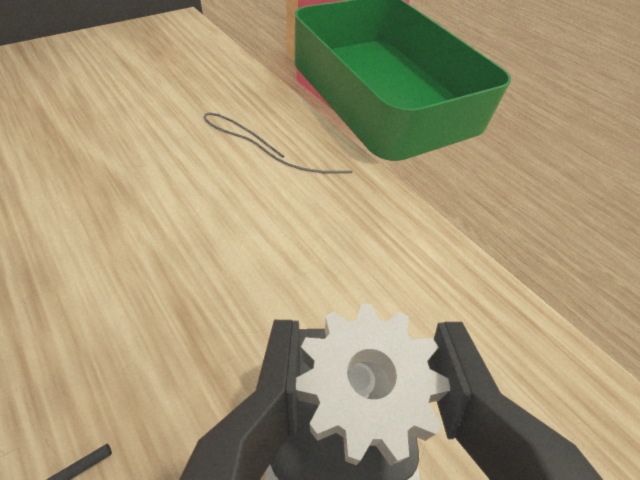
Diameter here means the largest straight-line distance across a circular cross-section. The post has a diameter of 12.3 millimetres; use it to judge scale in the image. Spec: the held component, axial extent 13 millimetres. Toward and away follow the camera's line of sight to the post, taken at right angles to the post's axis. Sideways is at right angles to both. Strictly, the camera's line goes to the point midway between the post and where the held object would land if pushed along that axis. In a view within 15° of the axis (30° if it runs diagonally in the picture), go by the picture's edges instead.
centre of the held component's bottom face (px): [367, 384]
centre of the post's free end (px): [359, 377]
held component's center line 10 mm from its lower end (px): [370, 376]
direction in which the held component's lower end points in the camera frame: [-0.01, 0.60, 0.80]
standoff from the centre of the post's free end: 4 mm
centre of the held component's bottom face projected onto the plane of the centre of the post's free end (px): [365, 388]
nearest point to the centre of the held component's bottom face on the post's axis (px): [361, 374]
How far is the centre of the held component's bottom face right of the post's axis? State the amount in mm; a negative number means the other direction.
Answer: 4
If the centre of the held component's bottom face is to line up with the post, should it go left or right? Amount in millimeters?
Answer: 4 mm left
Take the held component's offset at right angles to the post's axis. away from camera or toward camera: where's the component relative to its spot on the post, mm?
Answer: toward camera, 2 mm
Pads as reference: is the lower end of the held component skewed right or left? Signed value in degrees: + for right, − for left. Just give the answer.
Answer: 0
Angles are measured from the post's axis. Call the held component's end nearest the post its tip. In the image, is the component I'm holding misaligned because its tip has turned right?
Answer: Yes
